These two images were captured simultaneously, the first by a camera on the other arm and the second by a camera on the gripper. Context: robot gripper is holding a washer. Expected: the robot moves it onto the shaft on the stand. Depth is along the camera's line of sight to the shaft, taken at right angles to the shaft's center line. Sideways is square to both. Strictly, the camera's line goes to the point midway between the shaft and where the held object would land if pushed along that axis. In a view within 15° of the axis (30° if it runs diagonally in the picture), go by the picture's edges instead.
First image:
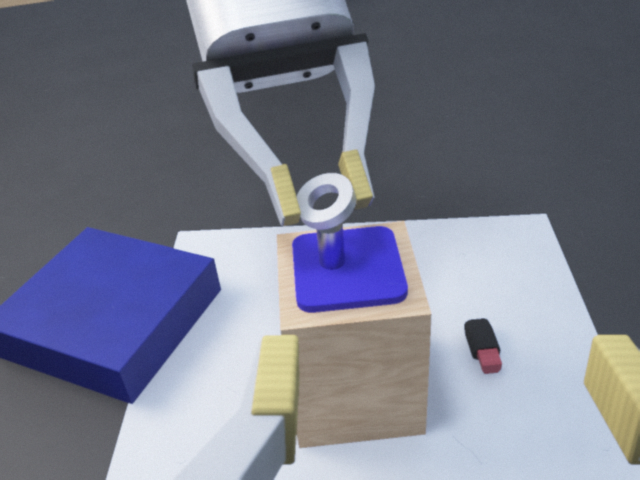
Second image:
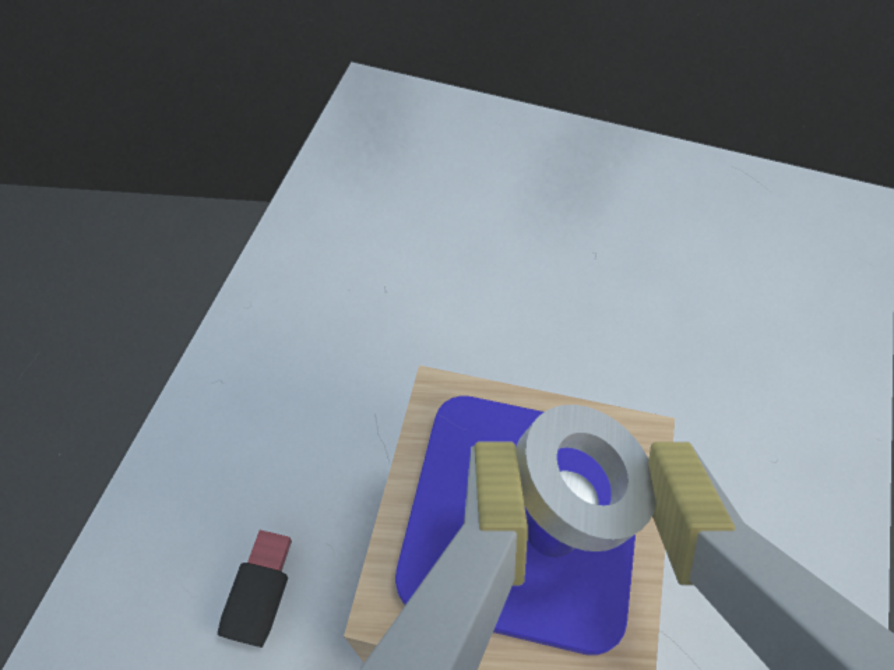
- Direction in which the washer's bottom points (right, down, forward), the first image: [0.35, 0.56, 0.75]
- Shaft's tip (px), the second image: (567,500)
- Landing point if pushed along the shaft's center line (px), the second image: (567,500)
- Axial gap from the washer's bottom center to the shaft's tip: 13 mm
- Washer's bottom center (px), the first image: (327,205)
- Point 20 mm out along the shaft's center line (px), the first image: (326,193)
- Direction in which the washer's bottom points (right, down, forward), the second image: [-0.35, 0.58, 0.73]
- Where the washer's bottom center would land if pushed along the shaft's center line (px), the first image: (329,225)
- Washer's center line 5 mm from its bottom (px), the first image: (324,199)

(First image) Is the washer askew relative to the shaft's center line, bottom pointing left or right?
Right

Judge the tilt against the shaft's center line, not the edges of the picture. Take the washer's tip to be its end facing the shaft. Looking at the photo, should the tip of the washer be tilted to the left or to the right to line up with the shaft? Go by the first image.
To the left.
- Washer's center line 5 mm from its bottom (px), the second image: (588,471)
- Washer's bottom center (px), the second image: (577,482)

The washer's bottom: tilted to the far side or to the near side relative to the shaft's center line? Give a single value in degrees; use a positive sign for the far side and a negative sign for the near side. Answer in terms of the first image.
13.5

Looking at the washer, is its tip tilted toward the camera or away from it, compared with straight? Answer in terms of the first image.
away
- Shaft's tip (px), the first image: (329,225)
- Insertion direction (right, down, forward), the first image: [0.07, 0.78, 0.62]

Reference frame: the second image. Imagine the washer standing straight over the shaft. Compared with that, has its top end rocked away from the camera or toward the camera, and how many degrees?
Away from the camera, 17.5 degrees.

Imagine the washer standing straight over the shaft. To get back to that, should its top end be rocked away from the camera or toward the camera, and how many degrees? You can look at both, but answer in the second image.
Toward the camera, 17.5 degrees.

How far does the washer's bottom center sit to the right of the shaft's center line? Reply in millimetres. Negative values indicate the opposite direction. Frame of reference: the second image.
0
